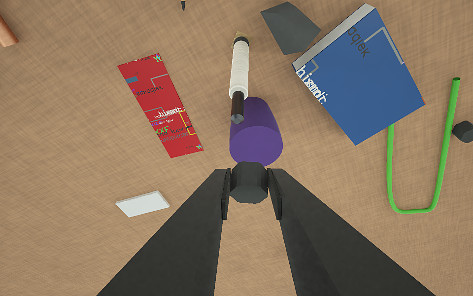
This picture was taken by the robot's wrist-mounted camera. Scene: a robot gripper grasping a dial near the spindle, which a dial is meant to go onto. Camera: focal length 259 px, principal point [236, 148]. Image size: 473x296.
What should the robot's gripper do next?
Swing the dial's tail end 3.4° toward the viewer, pivoting on its leading end. Move the dial 7.5 mm to the left and 9.6 mm toward the viewer. Then guide it straight on.
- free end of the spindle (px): [237, 121]
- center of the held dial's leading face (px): [249, 171]
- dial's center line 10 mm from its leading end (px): [248, 188]
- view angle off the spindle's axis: 41.1°
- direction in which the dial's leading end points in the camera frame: [0.06, -0.77, 0.64]
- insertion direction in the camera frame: [0.04, -0.73, 0.68]
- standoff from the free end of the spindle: 27.6 mm
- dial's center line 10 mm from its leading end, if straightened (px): [249, 187]
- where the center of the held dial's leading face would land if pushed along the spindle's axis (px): [249, 133]
